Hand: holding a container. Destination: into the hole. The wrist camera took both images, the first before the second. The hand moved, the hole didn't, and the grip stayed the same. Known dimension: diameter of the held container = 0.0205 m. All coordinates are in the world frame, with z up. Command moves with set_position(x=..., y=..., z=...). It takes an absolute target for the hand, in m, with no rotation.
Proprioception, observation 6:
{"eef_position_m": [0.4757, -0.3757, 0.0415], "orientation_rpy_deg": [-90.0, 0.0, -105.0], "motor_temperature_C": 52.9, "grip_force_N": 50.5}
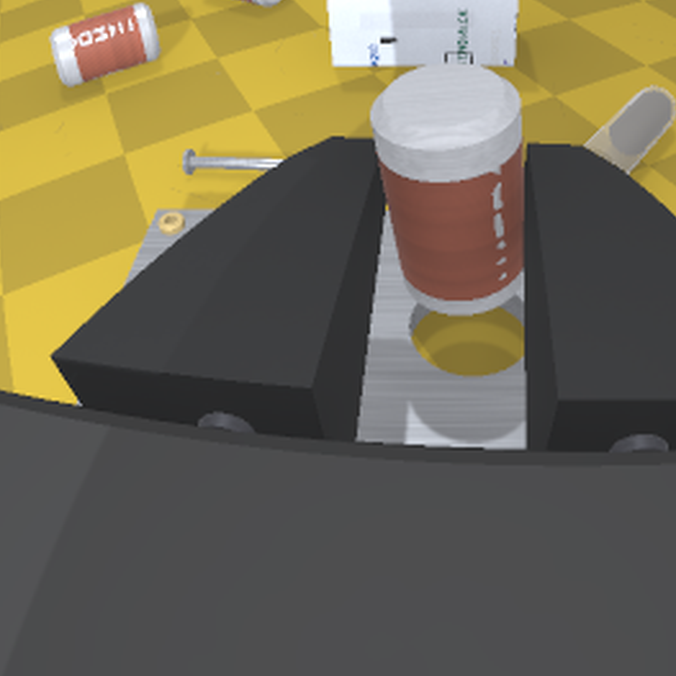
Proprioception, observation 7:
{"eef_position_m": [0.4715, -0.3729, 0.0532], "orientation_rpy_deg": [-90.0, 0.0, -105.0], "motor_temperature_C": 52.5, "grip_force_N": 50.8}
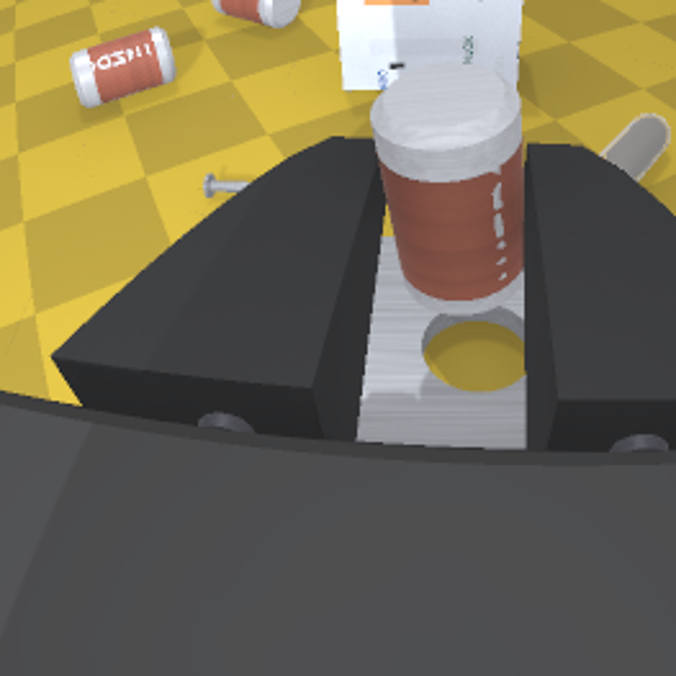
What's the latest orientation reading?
[-90.0, 0.0, -105.0]
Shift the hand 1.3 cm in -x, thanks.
set_position(x=0.4585, y=-0.3729, z=0.0532)
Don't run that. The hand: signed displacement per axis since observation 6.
[-0.0042, 0.0028, 0.0117]
